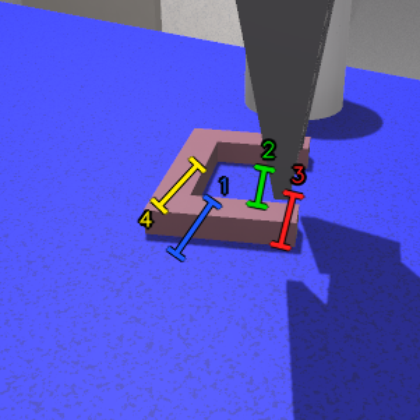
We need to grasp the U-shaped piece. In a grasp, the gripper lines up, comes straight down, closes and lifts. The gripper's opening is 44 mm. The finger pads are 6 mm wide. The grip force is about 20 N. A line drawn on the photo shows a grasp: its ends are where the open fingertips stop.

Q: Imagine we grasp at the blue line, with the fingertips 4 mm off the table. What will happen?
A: It's held firmly, and lifts cleanly.
